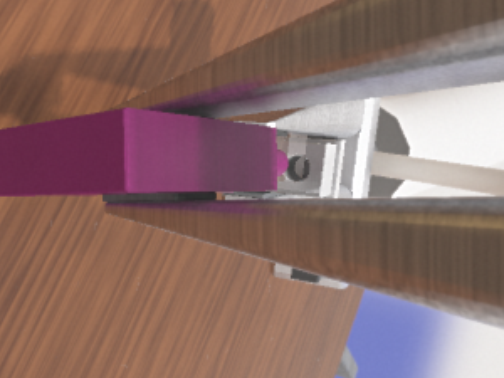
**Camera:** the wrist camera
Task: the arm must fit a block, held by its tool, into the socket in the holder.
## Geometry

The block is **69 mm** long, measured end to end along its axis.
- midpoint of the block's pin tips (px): (220, 166)
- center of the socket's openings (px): (240, 163)
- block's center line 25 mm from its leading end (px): (165, 164)
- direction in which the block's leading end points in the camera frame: [0.72, -0.03, 0.70]
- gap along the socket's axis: 27.6 mm
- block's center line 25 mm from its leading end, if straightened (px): (187, 168)
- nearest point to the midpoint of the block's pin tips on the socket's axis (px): (210, 164)
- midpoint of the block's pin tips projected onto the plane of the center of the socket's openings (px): (248, 164)

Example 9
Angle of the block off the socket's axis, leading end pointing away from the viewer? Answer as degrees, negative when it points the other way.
-16

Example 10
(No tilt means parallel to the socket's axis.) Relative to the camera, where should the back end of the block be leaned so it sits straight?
Toward the camera

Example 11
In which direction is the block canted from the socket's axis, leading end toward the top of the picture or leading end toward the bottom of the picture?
down

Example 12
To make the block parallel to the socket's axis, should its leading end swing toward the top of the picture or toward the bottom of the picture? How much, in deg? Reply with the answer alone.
3 degrees up

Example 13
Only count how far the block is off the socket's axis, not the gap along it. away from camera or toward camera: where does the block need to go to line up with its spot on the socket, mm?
away from camera, 2.9 mm

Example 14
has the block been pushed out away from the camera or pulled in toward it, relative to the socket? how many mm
pulled in toward the camera, 2.9 mm

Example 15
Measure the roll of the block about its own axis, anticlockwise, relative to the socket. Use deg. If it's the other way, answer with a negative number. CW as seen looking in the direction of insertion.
+8

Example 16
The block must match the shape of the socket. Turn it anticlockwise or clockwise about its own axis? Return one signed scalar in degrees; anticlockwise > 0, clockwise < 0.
-8
